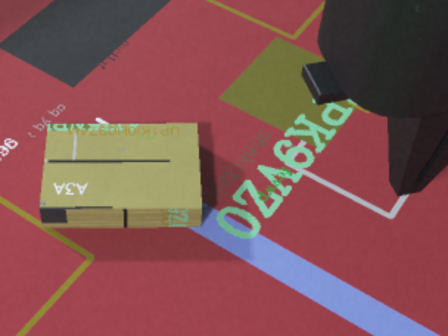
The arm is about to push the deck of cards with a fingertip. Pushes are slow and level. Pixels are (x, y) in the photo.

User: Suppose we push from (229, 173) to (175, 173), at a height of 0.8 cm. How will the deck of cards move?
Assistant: It slides along with almost no turn.
